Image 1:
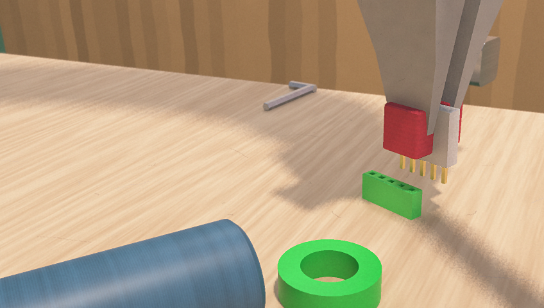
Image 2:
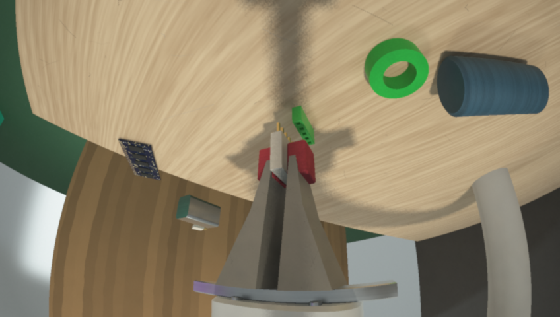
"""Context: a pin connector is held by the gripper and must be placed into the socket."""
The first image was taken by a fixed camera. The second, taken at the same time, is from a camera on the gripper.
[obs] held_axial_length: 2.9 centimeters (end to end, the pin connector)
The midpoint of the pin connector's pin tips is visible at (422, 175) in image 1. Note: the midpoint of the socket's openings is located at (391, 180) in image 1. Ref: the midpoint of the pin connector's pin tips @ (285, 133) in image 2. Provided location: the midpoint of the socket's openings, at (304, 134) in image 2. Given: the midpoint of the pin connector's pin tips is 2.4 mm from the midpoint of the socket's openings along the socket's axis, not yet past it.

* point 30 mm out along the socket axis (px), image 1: (394, 108)
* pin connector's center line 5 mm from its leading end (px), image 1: (422, 163)
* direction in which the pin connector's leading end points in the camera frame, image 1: [0.06, 0.93, 0.36]
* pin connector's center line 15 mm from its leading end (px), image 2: (286, 155)
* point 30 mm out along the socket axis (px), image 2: (306, 179)
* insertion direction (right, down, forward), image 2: [0.00, -0.87, 0.50]
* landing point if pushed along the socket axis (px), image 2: (285, 130)
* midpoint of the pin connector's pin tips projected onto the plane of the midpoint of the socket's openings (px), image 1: (422, 180)
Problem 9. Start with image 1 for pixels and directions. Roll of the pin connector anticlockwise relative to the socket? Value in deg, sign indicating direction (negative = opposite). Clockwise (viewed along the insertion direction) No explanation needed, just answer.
0
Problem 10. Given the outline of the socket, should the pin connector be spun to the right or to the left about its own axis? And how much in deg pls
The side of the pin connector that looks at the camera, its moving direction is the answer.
0 degrees
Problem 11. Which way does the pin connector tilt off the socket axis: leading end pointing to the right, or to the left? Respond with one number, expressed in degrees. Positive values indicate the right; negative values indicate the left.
1
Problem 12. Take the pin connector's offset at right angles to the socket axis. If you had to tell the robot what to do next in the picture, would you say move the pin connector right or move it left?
I'd say move it left.
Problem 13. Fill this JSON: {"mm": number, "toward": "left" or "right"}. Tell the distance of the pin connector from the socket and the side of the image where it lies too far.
{"mm": 11.8, "toward": "right"}
